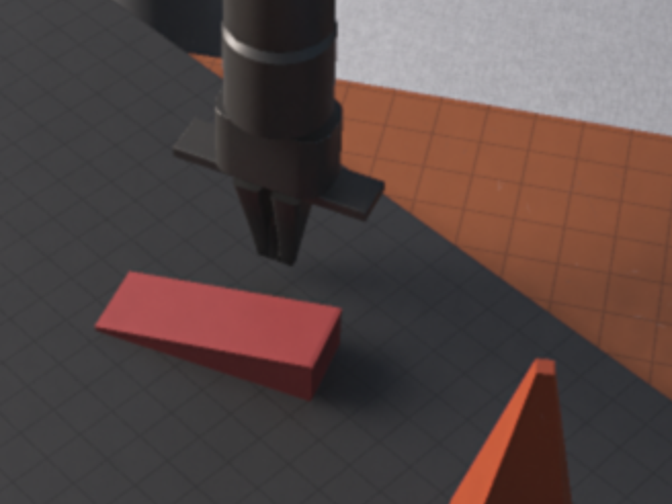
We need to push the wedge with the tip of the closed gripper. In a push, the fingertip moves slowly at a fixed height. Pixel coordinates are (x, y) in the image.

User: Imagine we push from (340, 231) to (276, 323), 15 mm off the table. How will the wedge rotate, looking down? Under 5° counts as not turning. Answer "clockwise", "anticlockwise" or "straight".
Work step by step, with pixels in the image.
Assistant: In the image, it goes mostly down.
The center of mass is at (244, 334). Projected to the push's height, it's at (244, 322).
The push's line passes right of the center of mass.
Pushing down, right of the center of mass, turns it clockwise.
Answer: clockwise
